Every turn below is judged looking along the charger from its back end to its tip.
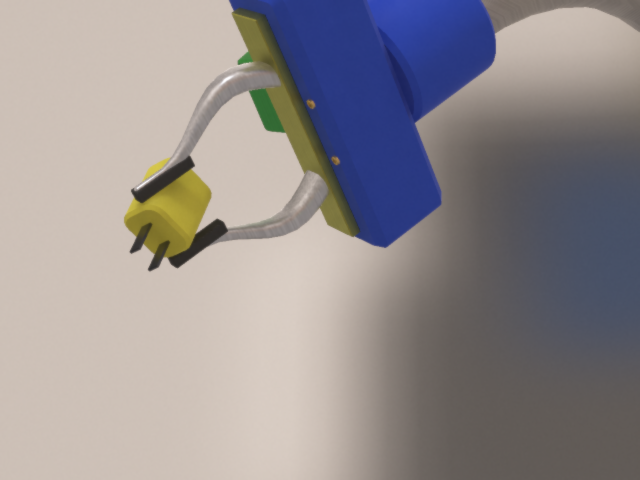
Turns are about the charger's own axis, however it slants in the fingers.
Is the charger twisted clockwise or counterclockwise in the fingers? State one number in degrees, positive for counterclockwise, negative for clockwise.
-17

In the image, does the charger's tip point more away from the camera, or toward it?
Toward

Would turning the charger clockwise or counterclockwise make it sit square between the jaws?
Counterclockwise
